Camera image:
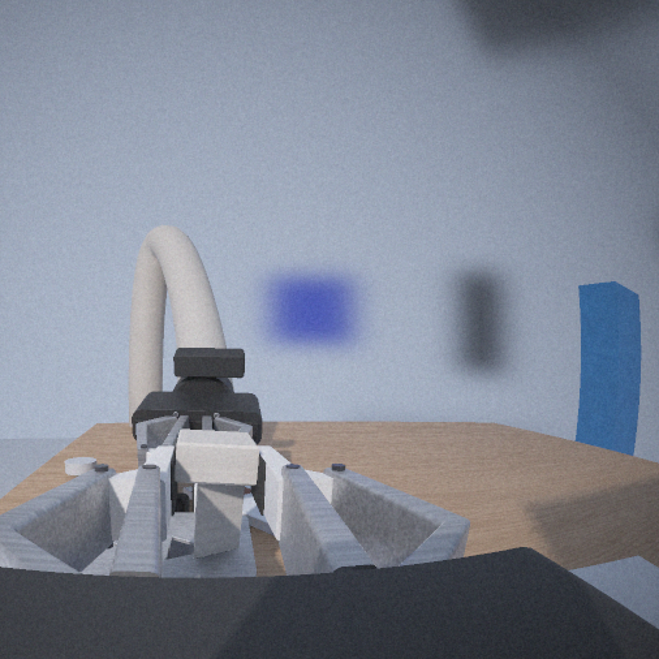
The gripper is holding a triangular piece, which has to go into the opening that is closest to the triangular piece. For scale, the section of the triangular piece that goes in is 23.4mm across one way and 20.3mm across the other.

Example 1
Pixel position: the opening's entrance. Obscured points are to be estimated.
(185, 547)
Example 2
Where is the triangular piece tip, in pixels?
(208, 548)
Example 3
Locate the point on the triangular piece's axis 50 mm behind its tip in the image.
(216, 438)
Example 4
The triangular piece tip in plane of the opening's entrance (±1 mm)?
yes
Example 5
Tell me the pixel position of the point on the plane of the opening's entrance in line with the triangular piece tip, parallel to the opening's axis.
(208, 549)
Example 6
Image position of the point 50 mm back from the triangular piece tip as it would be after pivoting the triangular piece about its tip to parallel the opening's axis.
(209, 438)
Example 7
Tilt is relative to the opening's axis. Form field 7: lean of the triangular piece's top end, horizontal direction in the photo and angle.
Right, 3°
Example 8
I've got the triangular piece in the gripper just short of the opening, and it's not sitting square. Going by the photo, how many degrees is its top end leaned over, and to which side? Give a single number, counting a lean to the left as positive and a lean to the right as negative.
-3°
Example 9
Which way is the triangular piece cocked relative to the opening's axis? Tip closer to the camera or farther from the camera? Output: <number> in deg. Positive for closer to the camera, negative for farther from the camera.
-1
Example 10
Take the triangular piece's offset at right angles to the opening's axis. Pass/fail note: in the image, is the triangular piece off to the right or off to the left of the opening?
Off to the right
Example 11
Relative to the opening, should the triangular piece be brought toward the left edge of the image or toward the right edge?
It should be brought toward the left edge.
